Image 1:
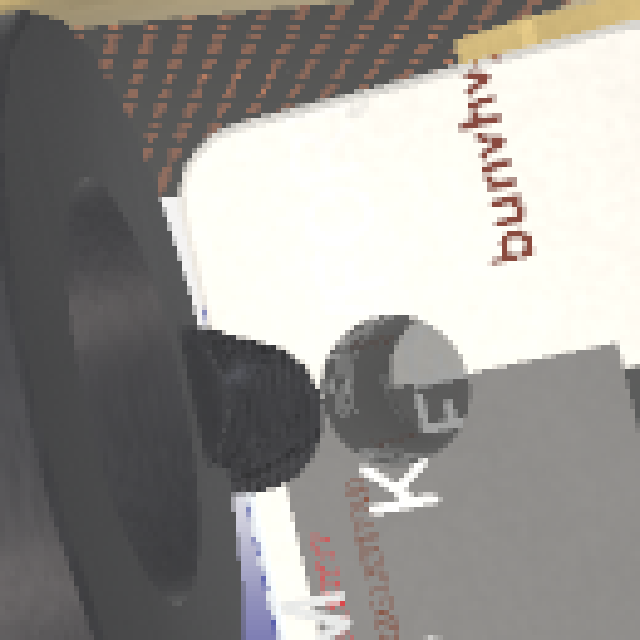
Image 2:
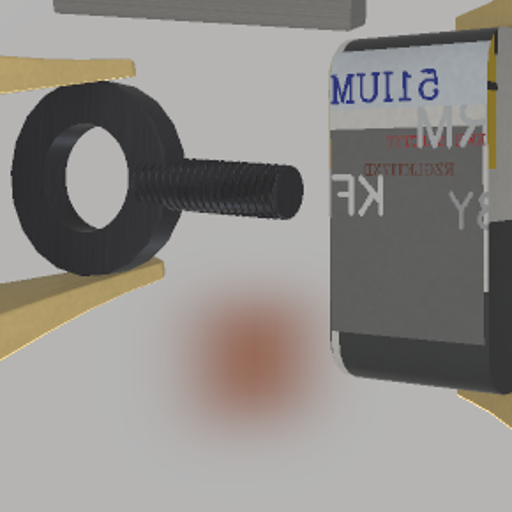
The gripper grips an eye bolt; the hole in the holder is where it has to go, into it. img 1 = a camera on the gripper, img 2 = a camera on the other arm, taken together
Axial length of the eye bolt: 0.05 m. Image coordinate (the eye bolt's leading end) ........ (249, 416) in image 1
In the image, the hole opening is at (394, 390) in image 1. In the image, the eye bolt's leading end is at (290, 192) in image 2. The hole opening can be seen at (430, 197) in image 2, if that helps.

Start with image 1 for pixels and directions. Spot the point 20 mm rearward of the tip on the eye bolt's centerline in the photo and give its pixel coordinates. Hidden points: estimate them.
(161, 409)
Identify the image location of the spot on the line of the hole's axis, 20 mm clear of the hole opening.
(301, 412)
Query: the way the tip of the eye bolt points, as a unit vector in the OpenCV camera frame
[0.31, 0.06, 0.95]
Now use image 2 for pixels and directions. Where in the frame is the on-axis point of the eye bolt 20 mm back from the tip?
(173, 183)
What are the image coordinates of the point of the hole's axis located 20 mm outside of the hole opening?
(303, 196)
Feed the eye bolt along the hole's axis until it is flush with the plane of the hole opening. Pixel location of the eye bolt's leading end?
(437, 194)
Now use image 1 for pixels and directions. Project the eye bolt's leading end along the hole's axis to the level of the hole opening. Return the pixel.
(365, 389)
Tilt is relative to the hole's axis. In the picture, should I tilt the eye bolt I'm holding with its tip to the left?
No
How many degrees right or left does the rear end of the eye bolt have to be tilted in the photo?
5.8° left.
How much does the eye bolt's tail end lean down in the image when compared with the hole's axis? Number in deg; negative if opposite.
-5.1
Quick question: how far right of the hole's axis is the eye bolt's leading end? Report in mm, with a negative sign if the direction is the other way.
-2
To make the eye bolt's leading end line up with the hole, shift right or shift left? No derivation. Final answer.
Right
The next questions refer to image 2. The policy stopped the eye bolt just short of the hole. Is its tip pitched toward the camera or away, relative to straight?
Its tip is pitched away from the camera.
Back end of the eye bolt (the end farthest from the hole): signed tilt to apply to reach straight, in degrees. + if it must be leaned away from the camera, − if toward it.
6.9°
